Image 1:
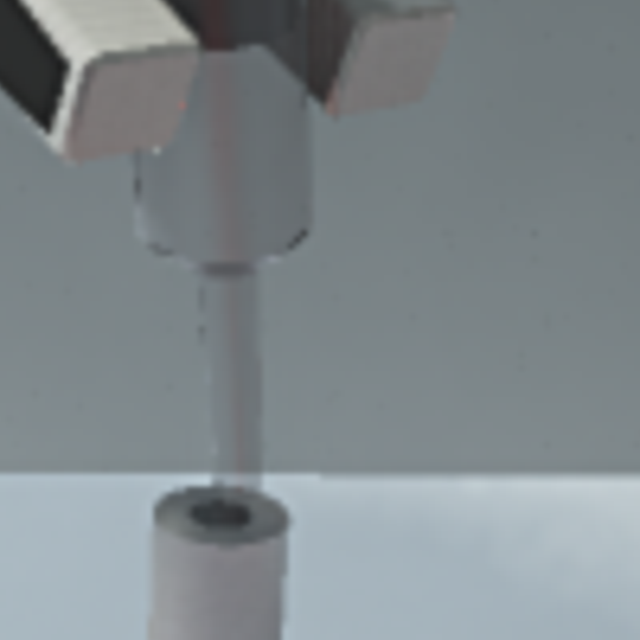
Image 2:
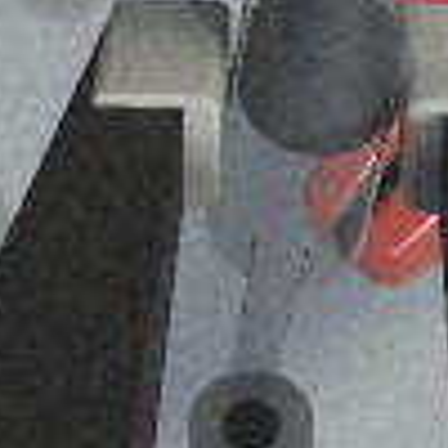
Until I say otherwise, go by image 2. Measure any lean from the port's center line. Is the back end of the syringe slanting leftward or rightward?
It slants rightward.
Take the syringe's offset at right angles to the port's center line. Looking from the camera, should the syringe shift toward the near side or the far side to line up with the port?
Near side
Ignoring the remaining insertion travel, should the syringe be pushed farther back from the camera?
No.
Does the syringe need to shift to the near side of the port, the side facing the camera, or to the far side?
near
